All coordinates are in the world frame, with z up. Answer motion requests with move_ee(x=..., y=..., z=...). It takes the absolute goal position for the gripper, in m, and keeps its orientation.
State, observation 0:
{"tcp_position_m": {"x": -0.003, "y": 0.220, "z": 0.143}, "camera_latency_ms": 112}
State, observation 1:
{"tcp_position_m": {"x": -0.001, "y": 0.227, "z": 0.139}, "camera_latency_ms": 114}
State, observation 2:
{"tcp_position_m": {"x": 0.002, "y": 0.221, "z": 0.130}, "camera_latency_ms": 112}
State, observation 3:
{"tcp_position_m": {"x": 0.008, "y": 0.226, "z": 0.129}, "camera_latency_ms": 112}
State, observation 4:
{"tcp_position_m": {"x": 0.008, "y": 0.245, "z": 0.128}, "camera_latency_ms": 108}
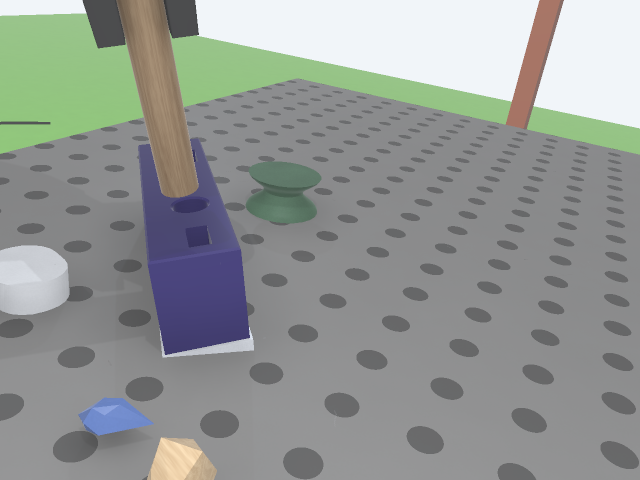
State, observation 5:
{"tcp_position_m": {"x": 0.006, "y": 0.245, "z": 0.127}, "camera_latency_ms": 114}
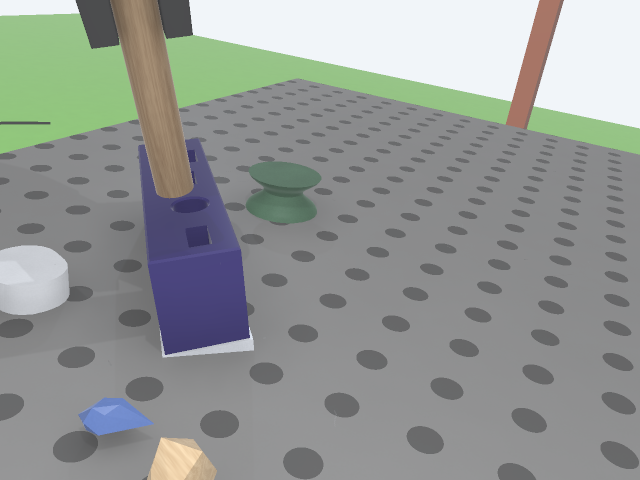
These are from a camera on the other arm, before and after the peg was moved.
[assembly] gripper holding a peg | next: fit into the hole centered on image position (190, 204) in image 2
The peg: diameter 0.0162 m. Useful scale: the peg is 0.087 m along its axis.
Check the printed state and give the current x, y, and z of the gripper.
{"x": 0.006, "y": 0.245, "z": 0.127}

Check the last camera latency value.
114 ms
